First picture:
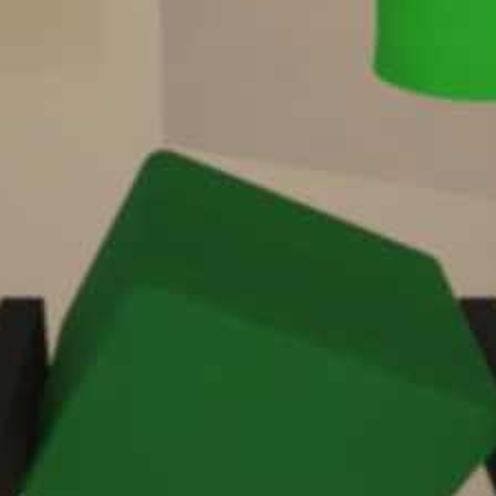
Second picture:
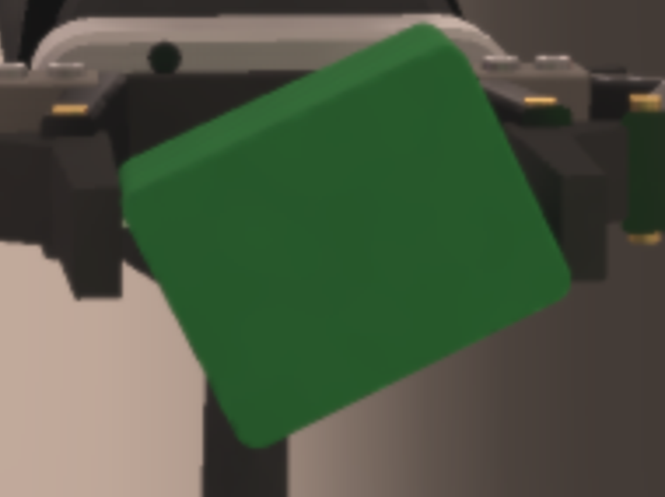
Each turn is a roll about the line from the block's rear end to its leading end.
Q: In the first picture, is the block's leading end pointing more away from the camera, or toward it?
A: away
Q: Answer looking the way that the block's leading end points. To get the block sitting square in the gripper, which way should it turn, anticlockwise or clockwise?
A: anticlockwise
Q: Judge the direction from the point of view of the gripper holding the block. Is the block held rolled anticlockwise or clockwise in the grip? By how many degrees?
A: 25 deg clockwise
